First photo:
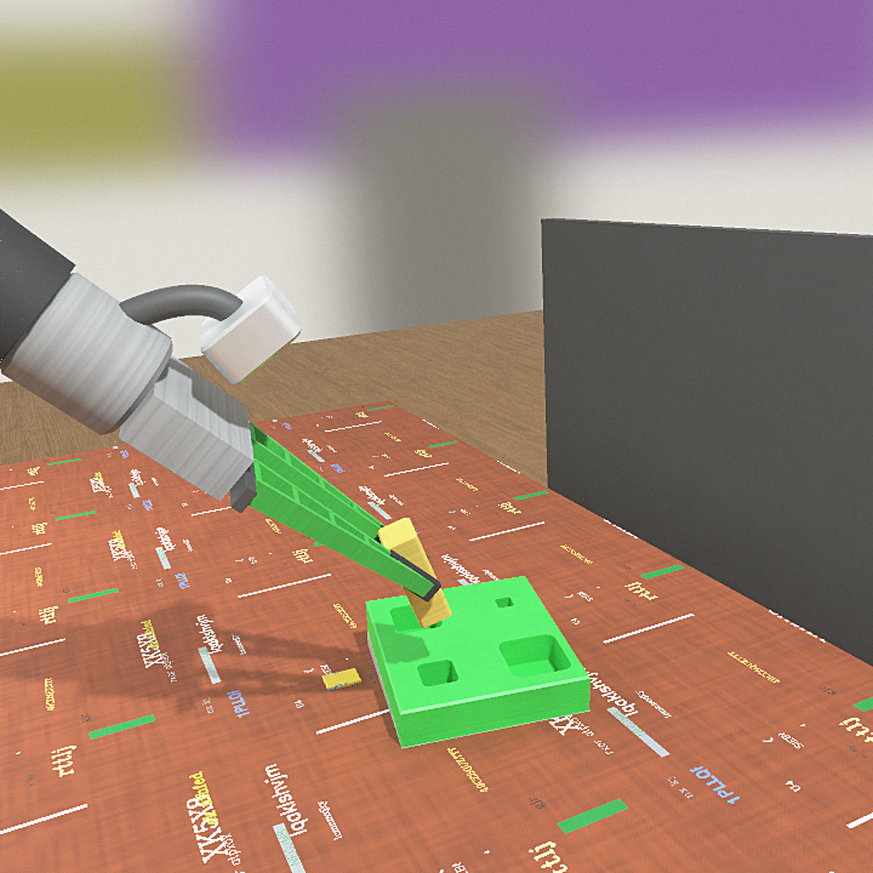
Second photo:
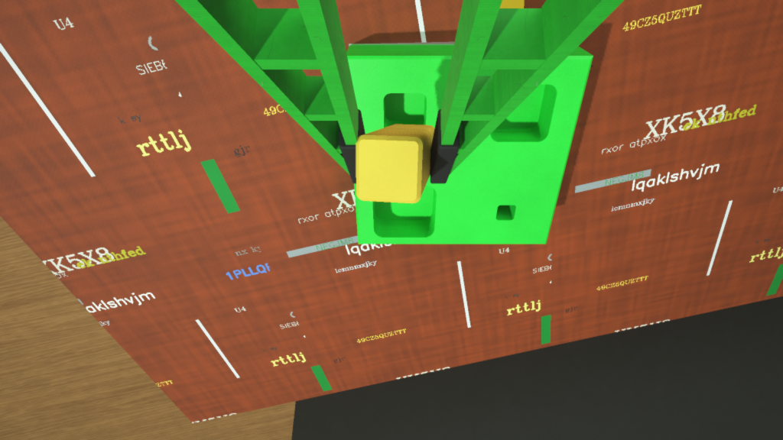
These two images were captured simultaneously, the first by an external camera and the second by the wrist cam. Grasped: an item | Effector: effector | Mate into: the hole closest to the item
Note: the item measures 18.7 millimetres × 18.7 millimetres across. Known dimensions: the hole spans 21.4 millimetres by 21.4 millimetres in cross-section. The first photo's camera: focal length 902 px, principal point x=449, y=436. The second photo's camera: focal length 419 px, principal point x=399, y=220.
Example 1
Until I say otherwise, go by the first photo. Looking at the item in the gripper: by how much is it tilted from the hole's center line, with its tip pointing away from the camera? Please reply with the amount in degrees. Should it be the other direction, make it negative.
12
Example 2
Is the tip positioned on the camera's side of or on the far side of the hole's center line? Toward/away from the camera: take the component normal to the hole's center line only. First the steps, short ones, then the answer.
The first photo: tip at x=433, y=612, hole at x=437, y=672
The second photo: tip at x=412, y=147, hole at x=405, y=114
Let g be the gap along the axis, d the offset away from the first photo's camera, and s the offset to the right in the first photo
s ≈ -0.9 mm
In the first photo it looks 33.0 mm out along the axis: 0.8 g + 0.61 d = 33.0
In the second photo it looks 2.8 mm across the axis (right is positive): 0.97 d - 0.24 s = 2.8
Solving: g = 39.2 mm, d = 2.7 mm
So: Far side
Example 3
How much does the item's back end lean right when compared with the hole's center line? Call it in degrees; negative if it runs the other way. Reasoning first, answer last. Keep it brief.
Tip at x=433, y=612
50 mm back along its center line: x=404, y=550
If it were straight, that would be at x=430, y=534
The difference has a component of 26.2 px left
At about 1.85 px/mm, that's 26.2 / 1.85 = 14.2 mm
Its back end leans asin(14.2 / 50) = 16° that way, so its tip points right
So: -16
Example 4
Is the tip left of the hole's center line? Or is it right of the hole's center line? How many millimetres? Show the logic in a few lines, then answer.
Tip at x=433, y=612, hole at x=437, y=672
Gap along the axis ≈ 39.5 mm
Pushed straight in, it lands at x=436, y=670
Its miss has a component of 1.5 px left
Scale that way ≈ 1.72 px/mm
Offset = 1.5 / 1.72 = 0.9 mm
So: 0.9 mm left
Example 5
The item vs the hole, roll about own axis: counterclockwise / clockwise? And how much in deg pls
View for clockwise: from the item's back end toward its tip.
0 deg
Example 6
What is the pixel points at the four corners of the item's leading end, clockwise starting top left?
x=416, y=609, x=443, y=597, x=450, y=616, x=423, y=628
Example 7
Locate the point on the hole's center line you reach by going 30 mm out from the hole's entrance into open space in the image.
x=435, y=629
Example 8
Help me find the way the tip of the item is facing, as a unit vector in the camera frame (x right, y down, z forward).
[0.30, 0.78, 0.55]
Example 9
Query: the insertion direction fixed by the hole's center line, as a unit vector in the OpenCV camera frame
[0.03, 0.92, 0.38]
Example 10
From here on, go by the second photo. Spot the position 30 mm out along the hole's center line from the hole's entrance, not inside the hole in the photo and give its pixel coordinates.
x=405, y=138
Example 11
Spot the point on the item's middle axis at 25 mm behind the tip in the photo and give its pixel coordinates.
x=405, y=154
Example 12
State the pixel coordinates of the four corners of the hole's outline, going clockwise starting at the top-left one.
x=383, y=93, x=427, y=93, x=425, y=134, x=384, y=134
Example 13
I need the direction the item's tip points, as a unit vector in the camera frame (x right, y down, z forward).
[0.14, -0.27, 0.95]
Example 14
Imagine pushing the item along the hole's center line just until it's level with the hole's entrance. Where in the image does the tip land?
x=410, y=113
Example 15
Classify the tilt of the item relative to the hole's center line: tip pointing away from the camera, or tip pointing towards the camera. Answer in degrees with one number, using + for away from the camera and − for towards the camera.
19
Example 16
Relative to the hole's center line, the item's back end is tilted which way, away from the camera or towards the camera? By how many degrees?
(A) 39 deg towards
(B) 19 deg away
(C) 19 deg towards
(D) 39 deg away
C
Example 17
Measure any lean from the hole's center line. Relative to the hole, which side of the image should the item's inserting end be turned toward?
Left
